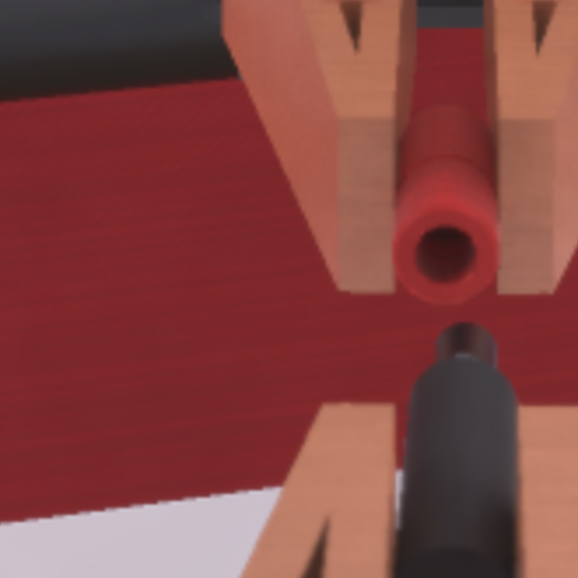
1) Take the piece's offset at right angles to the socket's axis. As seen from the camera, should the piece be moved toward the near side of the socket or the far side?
near
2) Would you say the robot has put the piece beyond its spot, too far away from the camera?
Yes
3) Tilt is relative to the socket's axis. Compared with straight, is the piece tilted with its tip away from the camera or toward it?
It's tilted with its tip toward the camera.
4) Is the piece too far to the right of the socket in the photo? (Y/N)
Y
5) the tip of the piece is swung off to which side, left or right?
right
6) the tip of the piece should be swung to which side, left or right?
left
